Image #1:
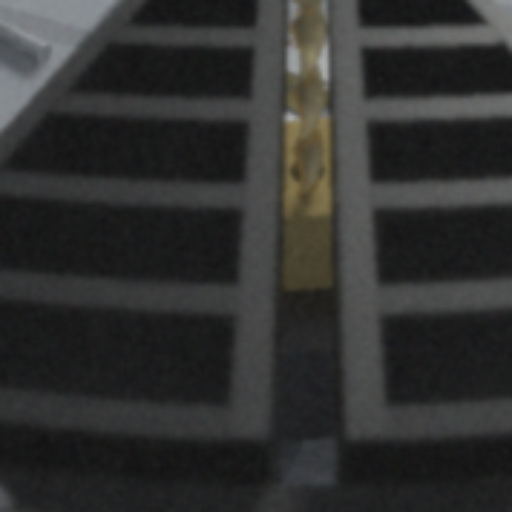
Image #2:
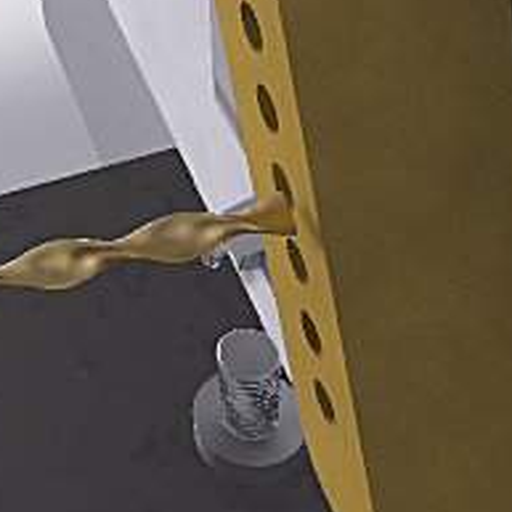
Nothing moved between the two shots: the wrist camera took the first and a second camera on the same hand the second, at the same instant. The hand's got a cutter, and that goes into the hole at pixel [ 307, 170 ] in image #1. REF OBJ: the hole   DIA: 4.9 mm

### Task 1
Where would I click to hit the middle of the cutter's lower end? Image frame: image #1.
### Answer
[307, 188]
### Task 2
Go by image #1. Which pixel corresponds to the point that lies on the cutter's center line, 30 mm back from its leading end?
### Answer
[307, 24]
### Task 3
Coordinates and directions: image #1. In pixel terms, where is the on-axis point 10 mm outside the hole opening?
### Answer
[304, 122]
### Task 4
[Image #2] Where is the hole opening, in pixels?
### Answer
[282, 187]
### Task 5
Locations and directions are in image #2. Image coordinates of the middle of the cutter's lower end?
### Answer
[288, 213]
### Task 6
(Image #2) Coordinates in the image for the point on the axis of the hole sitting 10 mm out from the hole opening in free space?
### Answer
[175, 215]
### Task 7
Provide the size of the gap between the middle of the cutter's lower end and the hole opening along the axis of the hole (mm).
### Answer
1.2 mm
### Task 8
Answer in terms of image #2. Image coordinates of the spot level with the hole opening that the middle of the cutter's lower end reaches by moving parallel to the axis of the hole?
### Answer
[302, 209]
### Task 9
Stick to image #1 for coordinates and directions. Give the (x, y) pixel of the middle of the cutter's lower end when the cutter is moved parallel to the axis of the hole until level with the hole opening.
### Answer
[308, 194]
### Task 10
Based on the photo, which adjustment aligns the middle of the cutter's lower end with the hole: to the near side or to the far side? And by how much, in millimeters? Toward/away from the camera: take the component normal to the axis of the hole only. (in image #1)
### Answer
Far side, 4.4 mm
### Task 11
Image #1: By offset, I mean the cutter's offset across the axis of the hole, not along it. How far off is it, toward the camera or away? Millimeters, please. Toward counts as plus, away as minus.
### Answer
+4.4 mm
